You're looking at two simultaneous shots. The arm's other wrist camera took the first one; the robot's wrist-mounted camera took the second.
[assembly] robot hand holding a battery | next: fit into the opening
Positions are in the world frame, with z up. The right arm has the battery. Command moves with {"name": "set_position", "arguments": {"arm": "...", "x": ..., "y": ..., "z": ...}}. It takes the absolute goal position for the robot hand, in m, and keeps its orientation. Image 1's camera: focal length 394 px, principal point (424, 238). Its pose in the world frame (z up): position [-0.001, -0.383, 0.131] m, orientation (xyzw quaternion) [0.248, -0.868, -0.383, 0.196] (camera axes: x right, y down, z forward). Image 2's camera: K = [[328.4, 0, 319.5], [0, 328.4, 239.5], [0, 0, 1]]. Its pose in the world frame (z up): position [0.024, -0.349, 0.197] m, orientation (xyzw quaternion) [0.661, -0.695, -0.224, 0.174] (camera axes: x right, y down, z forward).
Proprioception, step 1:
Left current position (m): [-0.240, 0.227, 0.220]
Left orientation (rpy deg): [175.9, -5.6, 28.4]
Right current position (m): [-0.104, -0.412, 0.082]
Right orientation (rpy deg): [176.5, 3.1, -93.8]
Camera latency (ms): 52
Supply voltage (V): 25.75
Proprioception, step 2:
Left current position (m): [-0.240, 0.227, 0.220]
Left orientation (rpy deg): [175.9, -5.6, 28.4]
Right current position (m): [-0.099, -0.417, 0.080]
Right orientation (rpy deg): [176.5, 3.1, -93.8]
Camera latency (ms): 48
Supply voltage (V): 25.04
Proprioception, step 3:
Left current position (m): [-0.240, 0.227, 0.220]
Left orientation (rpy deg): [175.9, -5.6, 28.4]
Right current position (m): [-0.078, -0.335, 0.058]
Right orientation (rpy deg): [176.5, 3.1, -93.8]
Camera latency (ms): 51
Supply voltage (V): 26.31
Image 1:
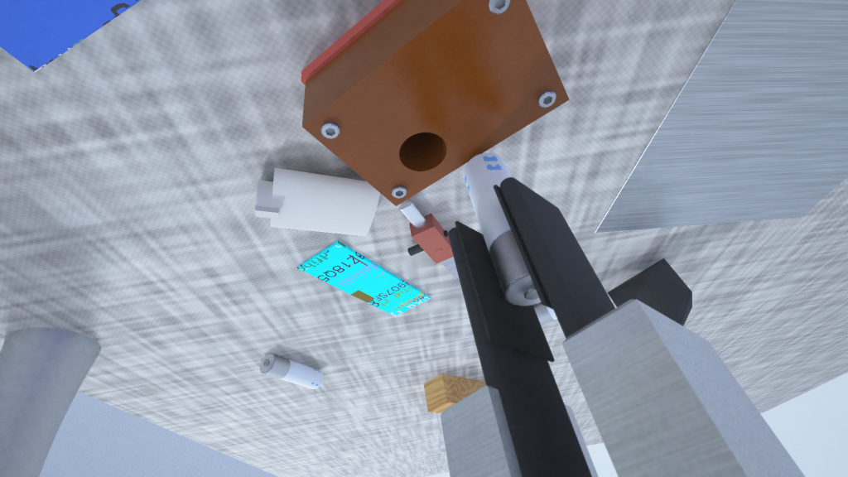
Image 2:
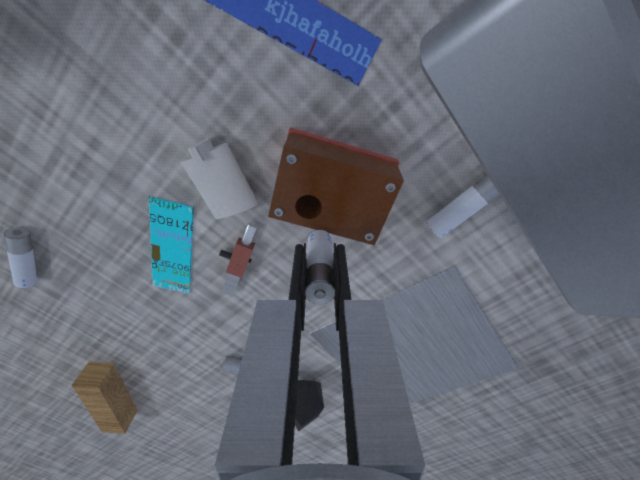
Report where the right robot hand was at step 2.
[-0.099, -0.417, 0.080]

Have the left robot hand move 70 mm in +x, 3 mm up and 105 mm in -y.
{"name": "set_position", "arguments": {"arm": "left", "x": -0.170, "y": 0.122, "z": 0.223}}

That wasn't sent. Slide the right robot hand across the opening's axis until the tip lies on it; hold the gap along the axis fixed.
{"name": "set_position", "arguments": {"arm": "right", "x": -0.057, "y": -0.330, "z": 0.058}}
